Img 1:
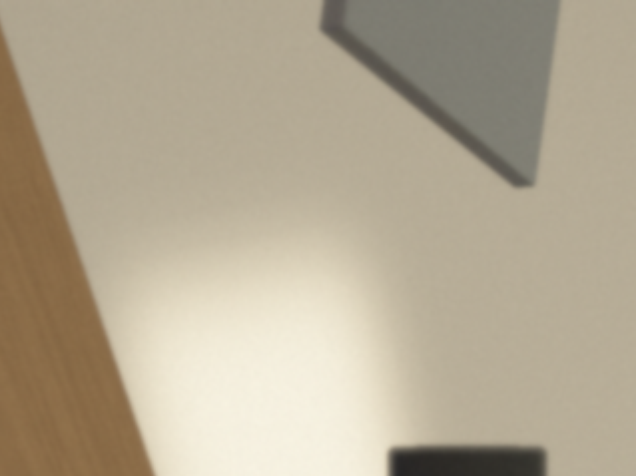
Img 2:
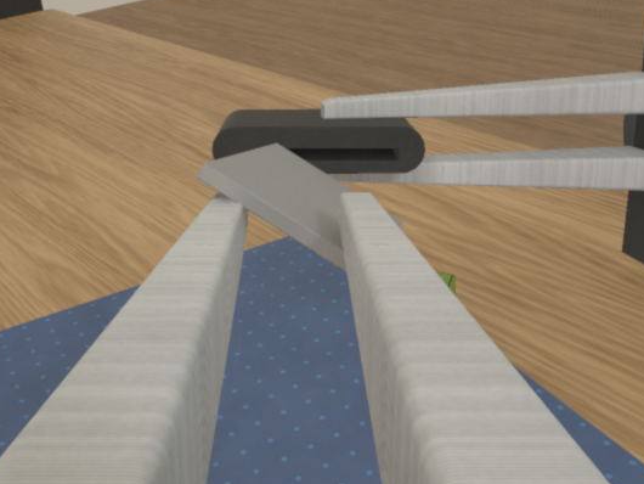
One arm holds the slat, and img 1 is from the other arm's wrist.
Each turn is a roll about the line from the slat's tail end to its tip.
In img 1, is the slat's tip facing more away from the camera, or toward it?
Toward

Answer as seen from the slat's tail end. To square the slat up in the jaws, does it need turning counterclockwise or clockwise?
Counterclockwise

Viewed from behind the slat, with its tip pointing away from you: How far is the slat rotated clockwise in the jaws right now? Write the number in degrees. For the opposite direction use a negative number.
31
